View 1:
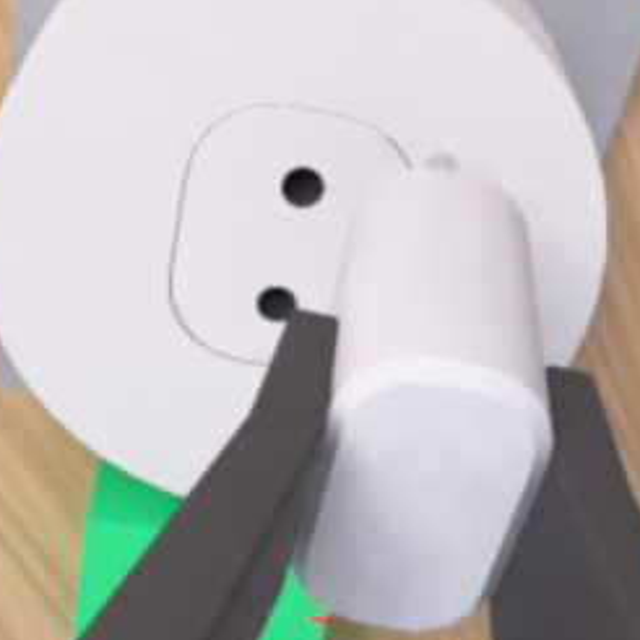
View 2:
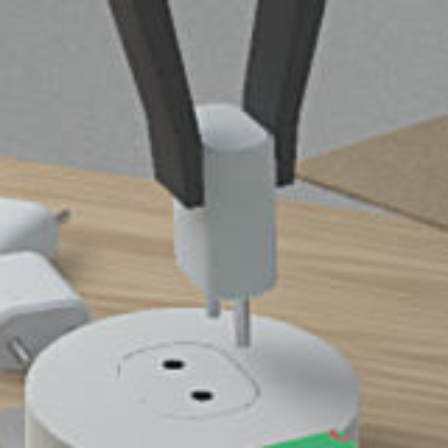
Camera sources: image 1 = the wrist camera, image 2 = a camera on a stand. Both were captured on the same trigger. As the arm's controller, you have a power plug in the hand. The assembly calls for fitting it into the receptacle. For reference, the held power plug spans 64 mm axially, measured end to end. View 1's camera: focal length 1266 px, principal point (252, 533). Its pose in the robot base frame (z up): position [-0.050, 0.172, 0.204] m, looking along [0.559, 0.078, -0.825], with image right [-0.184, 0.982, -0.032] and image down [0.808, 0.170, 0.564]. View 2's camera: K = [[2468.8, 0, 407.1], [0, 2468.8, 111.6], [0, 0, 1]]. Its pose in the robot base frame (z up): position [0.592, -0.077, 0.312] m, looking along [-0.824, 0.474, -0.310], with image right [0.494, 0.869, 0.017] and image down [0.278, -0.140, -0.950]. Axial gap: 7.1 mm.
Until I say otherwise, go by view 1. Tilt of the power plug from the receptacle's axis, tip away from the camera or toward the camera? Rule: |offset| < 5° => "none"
none
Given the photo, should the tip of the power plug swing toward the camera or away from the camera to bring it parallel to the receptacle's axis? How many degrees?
Toward, 1°
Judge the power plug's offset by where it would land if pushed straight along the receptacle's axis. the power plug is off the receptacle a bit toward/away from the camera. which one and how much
toward, 5 mm
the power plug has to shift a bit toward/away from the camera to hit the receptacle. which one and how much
away, 5 mm
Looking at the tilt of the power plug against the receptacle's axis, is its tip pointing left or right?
Right
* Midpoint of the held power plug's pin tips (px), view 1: (422, 231)
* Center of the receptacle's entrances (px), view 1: (289, 247)
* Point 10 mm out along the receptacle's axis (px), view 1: (287, 281)
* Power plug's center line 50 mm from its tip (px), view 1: (416, 437)
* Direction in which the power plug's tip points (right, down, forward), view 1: [0.12, -0.62, 0.77]
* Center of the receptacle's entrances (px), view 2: (187, 379)
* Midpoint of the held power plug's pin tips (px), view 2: (228, 330)
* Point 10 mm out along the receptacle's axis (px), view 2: (188, 348)
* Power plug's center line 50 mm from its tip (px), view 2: (223, 171)
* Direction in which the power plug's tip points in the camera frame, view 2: [0.00, 0.91, 0.42]
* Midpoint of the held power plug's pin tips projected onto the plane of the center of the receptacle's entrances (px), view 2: (227, 352)
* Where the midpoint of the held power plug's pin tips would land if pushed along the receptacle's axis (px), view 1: (419, 208)
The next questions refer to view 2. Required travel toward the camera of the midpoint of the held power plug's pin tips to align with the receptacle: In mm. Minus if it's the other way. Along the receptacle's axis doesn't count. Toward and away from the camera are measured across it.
16
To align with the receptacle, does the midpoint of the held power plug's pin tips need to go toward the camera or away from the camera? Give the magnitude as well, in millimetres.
Toward, 16 mm
